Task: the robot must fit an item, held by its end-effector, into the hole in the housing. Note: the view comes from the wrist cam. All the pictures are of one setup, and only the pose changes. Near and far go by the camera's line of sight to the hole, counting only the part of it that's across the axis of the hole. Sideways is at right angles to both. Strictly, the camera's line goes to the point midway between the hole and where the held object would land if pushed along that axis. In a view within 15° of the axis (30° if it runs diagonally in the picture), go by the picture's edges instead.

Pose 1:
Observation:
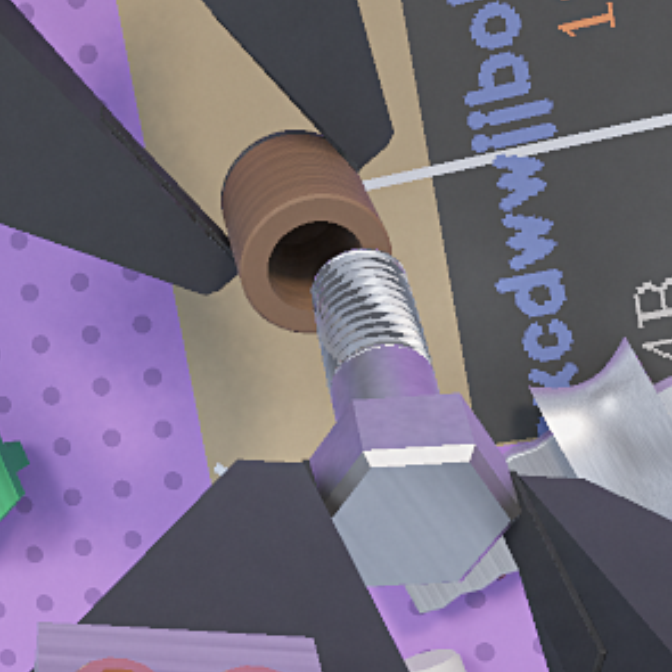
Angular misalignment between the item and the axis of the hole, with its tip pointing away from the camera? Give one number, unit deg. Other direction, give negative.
-8
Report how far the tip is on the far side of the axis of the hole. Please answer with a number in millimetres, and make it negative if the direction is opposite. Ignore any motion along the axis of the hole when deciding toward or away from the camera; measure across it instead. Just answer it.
-7.0
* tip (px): (358, 287)
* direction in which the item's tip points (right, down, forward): [0.06, -0.65, 0.76]

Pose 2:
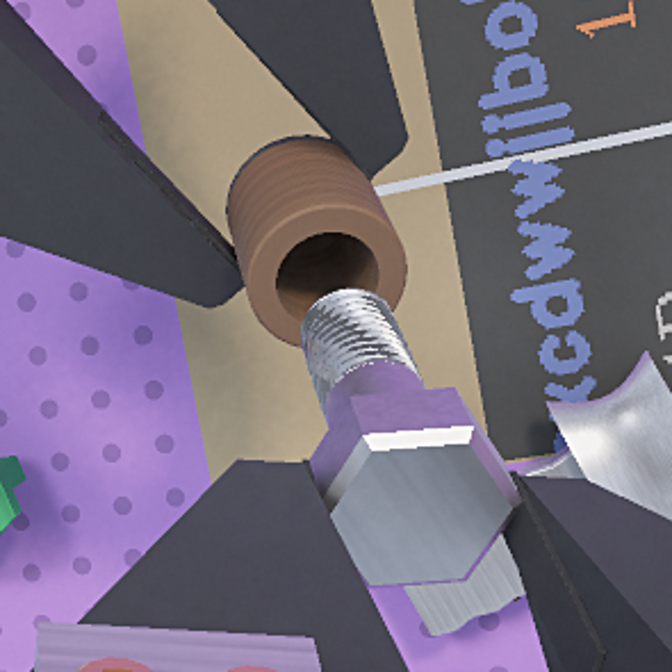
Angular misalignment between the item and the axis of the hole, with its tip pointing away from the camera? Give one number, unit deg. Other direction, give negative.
0
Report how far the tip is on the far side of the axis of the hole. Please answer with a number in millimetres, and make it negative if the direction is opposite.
0.0
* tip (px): (346, 329)
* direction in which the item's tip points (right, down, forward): [0.05, -0.52, 0.85]

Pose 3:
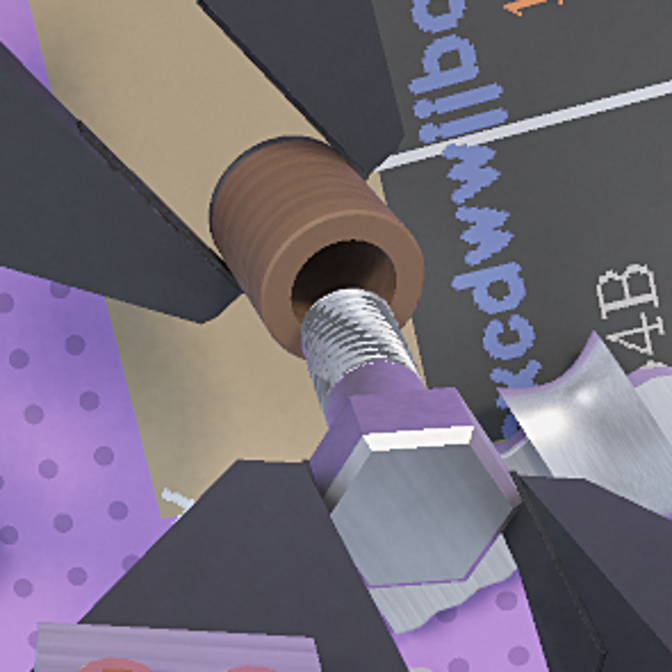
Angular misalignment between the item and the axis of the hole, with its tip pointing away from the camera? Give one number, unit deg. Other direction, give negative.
+6
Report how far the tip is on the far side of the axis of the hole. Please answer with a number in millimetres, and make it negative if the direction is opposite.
+2.2
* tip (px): (346, 329)
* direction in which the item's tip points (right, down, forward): [0.05, -0.52, 0.85]
